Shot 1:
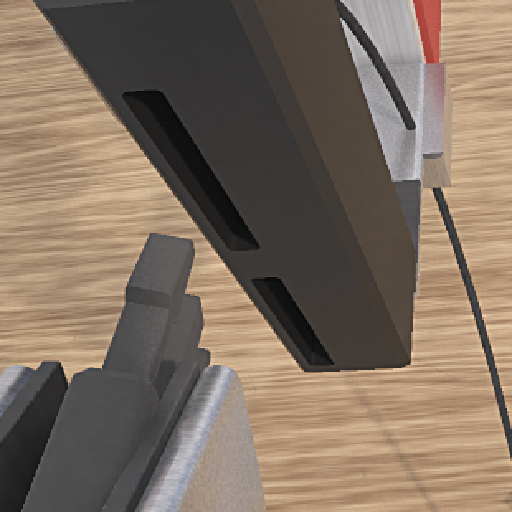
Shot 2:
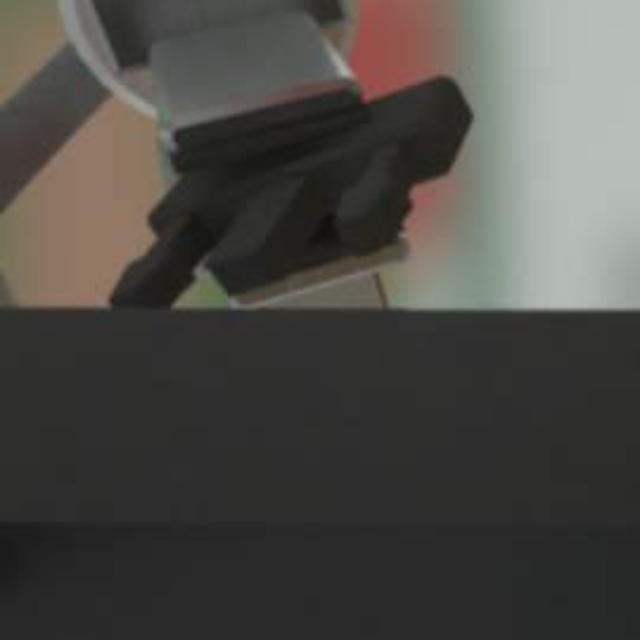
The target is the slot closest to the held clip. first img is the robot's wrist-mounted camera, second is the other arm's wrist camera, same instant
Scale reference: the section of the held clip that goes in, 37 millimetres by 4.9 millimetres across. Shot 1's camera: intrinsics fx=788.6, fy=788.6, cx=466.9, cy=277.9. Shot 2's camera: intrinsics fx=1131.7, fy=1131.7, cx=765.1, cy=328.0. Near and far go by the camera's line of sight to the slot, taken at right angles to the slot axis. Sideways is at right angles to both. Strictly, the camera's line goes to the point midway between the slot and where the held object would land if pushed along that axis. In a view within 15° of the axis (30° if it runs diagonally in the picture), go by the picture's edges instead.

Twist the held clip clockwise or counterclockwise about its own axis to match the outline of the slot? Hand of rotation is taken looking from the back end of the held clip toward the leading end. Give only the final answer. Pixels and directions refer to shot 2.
Counterclockwise
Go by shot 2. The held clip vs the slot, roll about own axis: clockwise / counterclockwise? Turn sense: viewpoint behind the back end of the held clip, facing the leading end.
Clockwise
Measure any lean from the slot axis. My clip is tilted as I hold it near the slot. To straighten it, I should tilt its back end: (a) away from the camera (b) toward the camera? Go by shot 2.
a
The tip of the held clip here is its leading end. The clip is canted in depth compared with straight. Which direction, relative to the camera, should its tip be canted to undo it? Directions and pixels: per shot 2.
Toward the camera
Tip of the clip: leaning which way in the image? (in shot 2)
Right
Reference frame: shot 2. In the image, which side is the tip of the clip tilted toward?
Right
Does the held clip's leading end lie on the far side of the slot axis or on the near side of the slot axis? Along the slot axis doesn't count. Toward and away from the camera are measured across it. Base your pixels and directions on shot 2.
Far side
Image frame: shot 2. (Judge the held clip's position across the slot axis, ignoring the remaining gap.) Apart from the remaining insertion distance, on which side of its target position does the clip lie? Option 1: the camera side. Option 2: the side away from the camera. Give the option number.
2
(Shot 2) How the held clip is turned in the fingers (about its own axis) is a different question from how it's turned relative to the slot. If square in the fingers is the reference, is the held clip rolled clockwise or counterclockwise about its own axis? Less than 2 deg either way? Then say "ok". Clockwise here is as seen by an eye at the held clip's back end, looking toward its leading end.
Clockwise
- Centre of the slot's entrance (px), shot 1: (200, 181)
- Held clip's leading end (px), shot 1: (184, 304)
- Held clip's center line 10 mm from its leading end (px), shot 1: (162, 375)
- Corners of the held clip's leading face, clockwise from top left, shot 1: (148, 231), (193, 239), (211, 360), (177, 354)
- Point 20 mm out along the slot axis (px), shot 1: (174, 301)
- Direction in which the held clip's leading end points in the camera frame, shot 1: [0.08, -0.85, 0.52]
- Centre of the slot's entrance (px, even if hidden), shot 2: (164, 358)
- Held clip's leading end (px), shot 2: (243, 274)
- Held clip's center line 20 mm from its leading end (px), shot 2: (300, 189)
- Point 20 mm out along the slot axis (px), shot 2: (248, 261)
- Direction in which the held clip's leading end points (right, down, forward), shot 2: [0.01, 0.58, -0.82]
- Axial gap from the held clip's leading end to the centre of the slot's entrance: 21.8 mm
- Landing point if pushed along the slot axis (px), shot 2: (150, 382)
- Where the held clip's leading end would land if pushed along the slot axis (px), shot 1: (212, 172)
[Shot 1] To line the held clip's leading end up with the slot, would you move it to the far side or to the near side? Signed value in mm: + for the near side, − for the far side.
-3.1
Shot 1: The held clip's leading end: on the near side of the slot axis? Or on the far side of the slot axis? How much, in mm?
3.1 mm to the near side
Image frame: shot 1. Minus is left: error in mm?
1.4 mm
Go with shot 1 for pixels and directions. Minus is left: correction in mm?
-1.4 mm
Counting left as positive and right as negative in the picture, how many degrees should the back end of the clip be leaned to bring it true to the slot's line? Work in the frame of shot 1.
-5°
